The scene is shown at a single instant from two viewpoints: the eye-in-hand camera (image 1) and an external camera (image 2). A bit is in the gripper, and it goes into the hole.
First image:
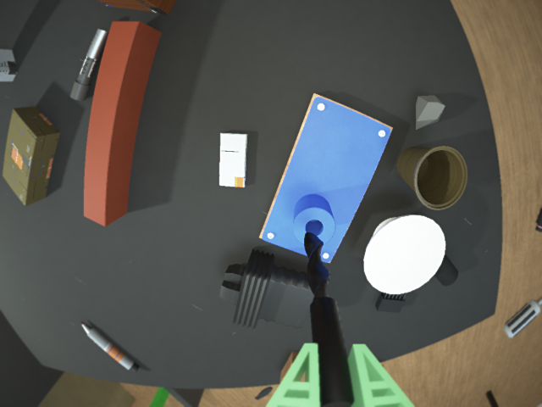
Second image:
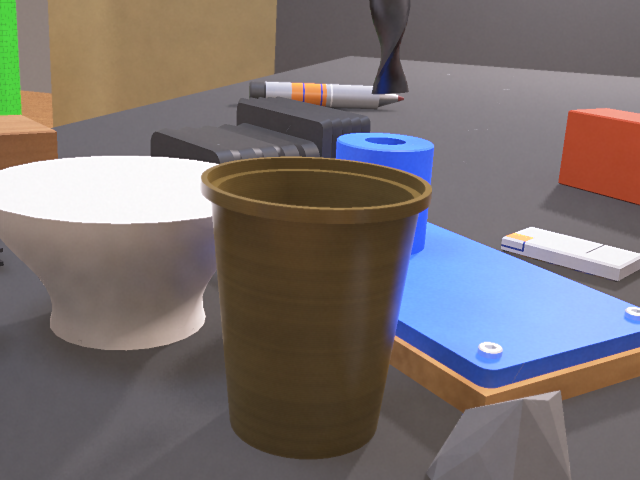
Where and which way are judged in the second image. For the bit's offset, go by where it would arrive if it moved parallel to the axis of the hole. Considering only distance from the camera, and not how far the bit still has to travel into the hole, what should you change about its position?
Move it closer to the camera
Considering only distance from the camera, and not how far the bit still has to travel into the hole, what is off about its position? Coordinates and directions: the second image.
It is too far from the camera
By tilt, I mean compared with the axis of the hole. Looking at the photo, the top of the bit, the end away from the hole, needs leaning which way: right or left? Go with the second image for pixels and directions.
right
